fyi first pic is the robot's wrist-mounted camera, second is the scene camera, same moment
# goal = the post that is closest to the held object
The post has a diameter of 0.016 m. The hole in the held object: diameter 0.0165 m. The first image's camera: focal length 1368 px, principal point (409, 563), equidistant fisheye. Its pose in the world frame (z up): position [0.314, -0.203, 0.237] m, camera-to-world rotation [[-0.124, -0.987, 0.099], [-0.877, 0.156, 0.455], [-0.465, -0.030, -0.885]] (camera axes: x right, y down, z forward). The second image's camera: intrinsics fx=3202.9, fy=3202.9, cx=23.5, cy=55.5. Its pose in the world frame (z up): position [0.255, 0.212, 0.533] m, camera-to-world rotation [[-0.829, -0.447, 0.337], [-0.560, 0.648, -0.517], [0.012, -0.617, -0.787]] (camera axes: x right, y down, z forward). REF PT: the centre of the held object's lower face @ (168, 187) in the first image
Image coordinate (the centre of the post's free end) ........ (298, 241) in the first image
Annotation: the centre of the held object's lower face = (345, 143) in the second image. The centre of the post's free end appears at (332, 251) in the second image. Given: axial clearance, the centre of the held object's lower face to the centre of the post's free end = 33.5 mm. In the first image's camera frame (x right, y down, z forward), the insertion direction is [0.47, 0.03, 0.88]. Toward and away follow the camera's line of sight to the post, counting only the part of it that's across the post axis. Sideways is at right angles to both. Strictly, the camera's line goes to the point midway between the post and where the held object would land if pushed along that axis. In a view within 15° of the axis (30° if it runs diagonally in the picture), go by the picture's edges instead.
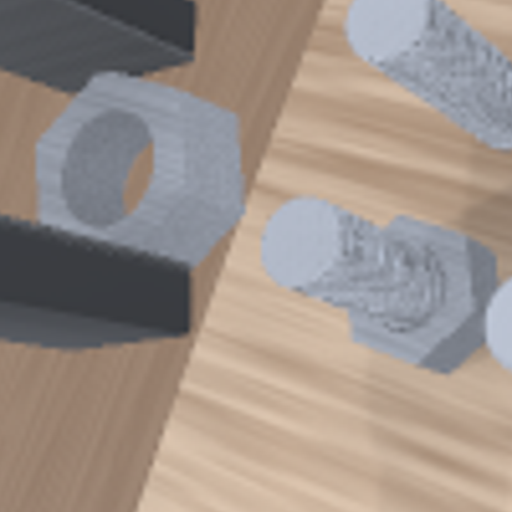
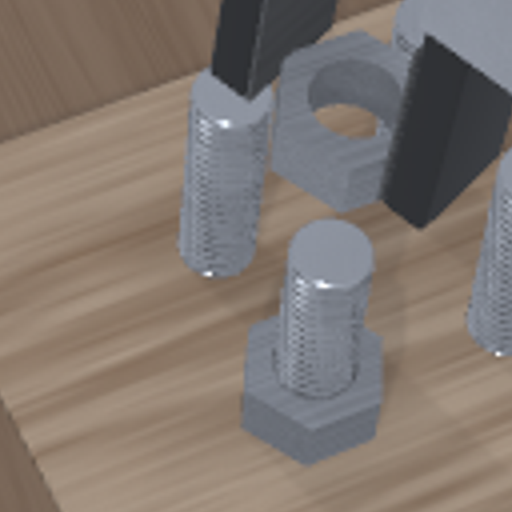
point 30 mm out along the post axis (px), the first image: (187, 194)
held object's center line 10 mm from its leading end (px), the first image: (123, 173)
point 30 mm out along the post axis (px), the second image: (347, 153)
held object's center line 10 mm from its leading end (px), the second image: (353, 110)
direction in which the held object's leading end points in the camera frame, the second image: [-0.05, 0.59, 0.81]
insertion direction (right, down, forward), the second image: [-0.01, 0.62, 0.79]
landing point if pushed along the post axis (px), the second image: (328, 253)
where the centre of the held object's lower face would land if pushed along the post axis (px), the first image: (294, 240)

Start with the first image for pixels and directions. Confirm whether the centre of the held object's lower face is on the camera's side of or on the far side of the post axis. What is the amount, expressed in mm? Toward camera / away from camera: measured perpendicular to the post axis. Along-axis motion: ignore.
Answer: 1 mm to the far side
